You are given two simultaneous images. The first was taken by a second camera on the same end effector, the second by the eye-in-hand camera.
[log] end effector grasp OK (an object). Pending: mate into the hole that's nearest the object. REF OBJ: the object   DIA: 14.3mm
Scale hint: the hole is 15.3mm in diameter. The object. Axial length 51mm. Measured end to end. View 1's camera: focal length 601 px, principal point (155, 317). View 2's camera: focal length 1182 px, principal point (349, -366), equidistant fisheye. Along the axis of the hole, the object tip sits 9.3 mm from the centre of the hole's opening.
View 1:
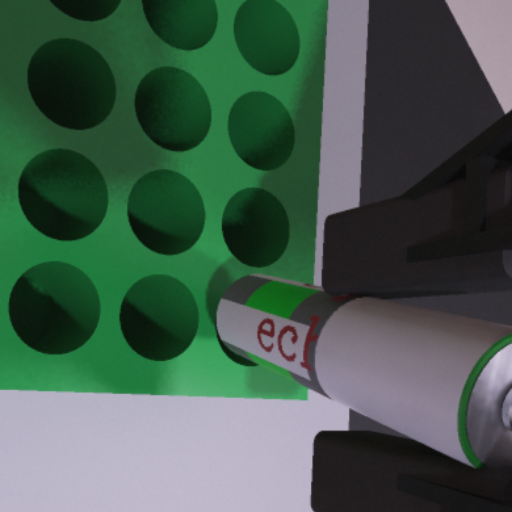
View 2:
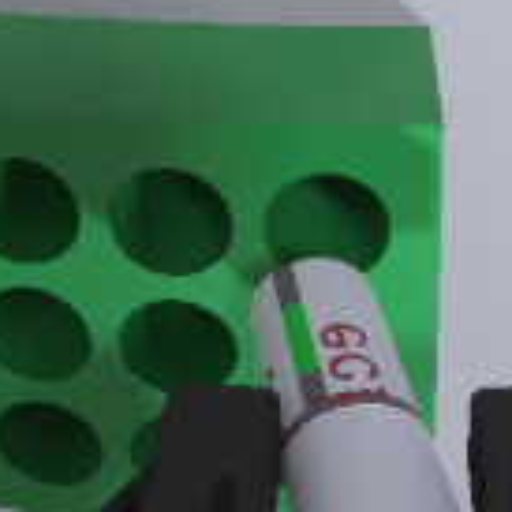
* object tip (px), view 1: (253, 315)
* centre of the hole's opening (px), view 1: (250, 325)
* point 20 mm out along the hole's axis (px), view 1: (320, 324)
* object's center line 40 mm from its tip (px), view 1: (435, 377)
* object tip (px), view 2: (312, 308)
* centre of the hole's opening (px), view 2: (326, 229)
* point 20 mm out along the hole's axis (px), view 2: (318, 316)
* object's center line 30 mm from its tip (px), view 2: (362, 474)
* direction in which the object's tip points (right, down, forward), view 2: [-0.18, -0.02, 0.98]
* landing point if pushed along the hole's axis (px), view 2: (316, 268)
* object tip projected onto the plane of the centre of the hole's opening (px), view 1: (225, 316)
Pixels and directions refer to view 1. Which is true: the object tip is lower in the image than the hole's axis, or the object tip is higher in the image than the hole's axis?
higher
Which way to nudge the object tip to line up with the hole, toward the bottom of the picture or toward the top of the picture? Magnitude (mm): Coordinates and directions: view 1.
down, 2 mm
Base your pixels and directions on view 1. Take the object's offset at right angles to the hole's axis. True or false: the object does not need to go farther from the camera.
False
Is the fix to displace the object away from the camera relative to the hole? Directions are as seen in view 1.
Yes
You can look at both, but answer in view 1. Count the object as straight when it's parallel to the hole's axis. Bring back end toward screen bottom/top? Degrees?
Toward screen top, 11°
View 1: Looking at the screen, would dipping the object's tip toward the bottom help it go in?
Yes
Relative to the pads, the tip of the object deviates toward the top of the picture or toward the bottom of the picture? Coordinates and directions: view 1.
up
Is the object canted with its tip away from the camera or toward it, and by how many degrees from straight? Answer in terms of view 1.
Tip away from the camera, 3°
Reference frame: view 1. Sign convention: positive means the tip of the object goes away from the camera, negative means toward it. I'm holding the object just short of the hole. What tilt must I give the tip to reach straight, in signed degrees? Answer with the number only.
-3
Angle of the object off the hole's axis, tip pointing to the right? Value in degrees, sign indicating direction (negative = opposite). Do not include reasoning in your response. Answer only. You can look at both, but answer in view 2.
-12
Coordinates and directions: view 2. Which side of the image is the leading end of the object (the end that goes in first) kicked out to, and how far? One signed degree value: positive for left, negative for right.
12°
